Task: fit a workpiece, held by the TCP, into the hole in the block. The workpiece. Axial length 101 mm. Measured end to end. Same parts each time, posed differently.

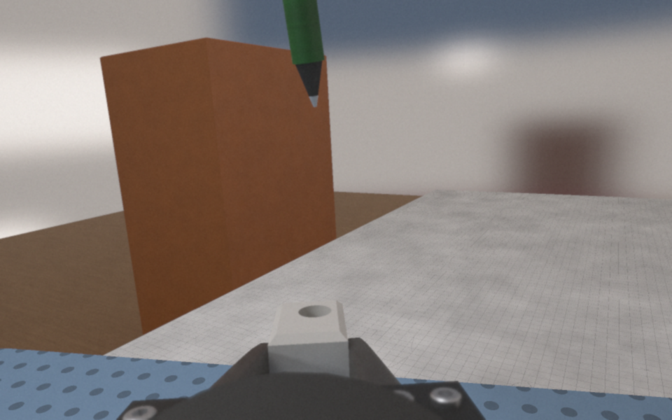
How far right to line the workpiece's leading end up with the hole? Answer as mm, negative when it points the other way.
-3
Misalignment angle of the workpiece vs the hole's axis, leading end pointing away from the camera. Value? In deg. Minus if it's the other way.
12
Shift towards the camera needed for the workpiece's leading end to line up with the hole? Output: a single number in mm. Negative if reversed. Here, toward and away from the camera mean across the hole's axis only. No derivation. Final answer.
2
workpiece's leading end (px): [315, 106]
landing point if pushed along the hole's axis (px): [324, 308]
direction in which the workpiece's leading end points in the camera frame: [0.13, 0.92, 0.37]

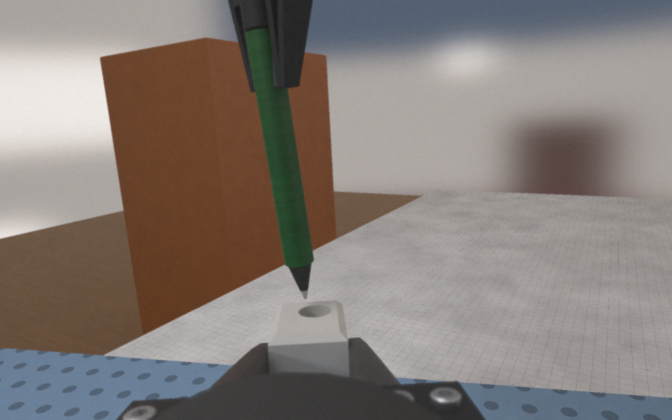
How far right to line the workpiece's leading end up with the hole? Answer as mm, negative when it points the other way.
3
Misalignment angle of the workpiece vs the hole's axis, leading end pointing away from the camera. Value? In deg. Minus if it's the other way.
5
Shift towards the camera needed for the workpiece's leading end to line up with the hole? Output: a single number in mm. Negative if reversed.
6
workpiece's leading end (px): [305, 298]
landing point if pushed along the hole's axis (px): [305, 306]
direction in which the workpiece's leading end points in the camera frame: [0.13, 0.96, 0.24]

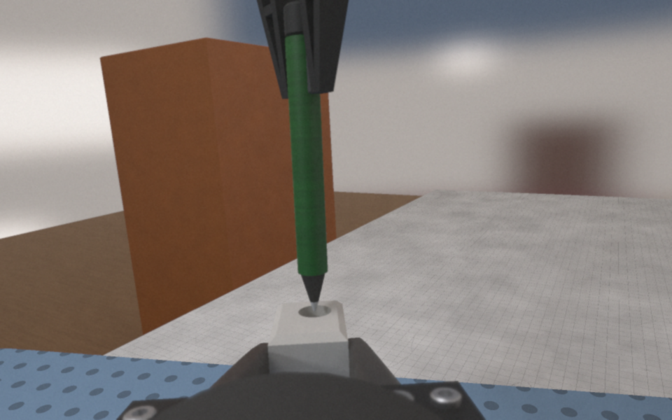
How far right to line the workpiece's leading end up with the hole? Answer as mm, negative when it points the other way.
0
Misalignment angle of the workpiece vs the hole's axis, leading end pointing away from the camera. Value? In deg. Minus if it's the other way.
0
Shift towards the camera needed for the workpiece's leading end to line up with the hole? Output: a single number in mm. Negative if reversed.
0
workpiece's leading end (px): [314, 310]
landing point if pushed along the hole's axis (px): [314, 311]
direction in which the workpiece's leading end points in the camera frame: [0.04, 0.99, 0.15]

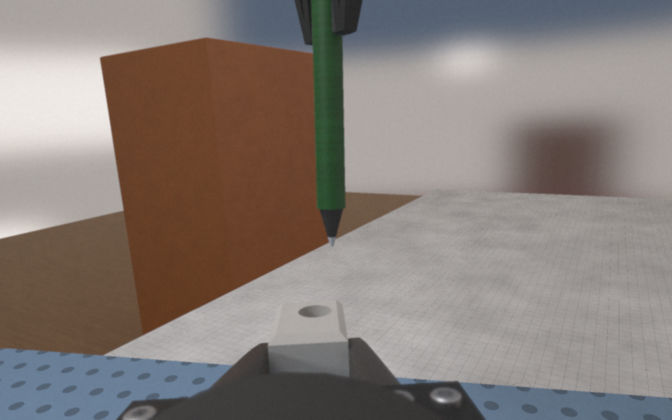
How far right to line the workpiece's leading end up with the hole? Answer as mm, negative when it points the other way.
-7
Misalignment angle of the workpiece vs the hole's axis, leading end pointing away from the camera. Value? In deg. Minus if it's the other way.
-1
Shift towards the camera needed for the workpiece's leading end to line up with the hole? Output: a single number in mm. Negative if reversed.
11
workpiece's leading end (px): [332, 246]
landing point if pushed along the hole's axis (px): [334, 299]
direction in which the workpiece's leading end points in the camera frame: [0.02, 0.99, 0.13]

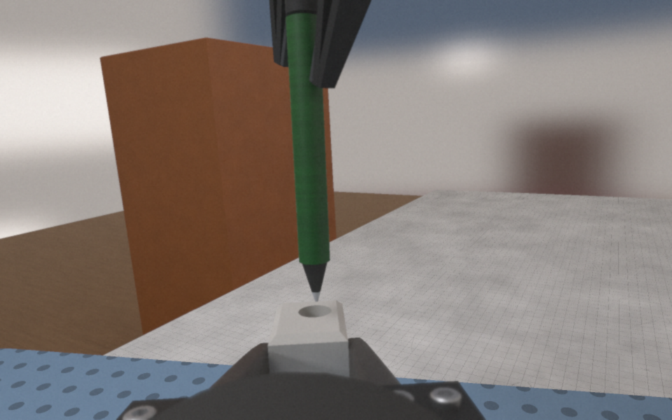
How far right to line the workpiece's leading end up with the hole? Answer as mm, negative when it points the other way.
-1
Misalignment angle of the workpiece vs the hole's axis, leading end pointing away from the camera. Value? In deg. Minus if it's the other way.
0
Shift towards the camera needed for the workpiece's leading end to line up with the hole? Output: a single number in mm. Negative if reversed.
-5
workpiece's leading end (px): [316, 301]
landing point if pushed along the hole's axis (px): [317, 315]
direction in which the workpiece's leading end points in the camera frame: [0.04, 0.99, 0.15]

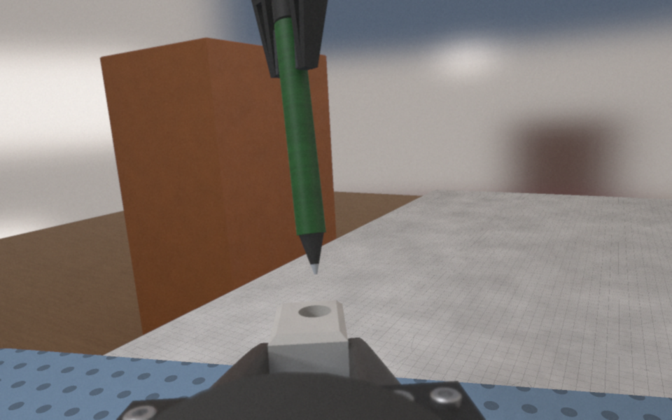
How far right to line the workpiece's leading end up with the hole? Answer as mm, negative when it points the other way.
-1
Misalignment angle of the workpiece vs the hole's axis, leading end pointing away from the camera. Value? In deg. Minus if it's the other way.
-14
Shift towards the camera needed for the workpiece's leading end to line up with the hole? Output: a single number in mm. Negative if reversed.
1
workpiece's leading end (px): [315, 274]
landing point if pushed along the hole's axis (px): [317, 309]
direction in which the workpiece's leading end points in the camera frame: [0.11, 0.99, -0.09]

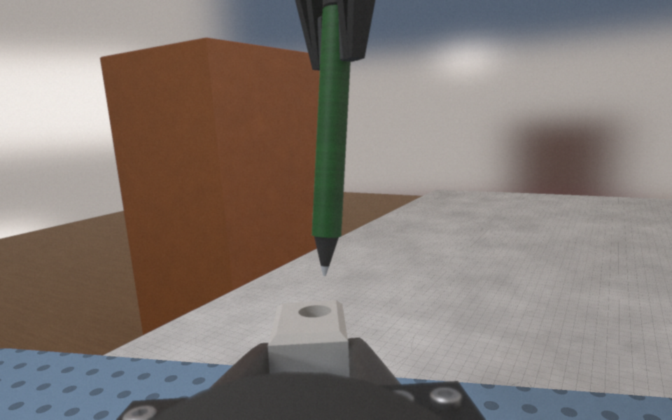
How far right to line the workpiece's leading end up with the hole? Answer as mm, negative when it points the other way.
-4
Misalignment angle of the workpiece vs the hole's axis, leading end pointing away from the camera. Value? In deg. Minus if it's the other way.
-5
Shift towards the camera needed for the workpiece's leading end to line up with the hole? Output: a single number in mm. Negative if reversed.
2
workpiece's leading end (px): [324, 275]
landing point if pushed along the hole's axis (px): [325, 307]
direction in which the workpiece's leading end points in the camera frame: [-0.05, 1.00, 0.06]

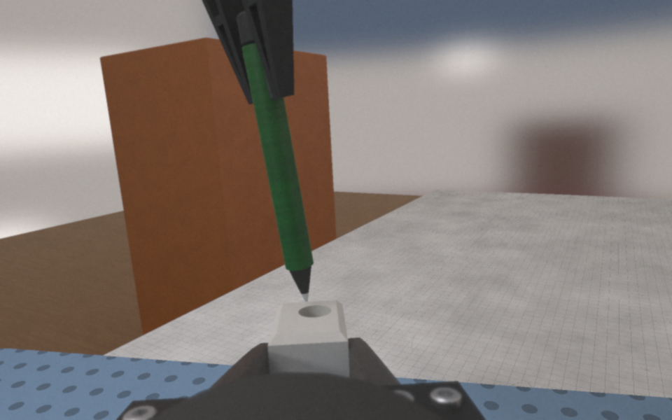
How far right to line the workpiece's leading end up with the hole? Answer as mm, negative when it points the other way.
3
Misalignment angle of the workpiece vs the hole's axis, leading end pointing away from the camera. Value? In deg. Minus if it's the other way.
3
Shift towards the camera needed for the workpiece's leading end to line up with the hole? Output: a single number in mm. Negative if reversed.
10
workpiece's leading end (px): [306, 301]
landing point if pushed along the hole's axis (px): [306, 301]
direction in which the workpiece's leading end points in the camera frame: [0.16, 0.96, 0.22]
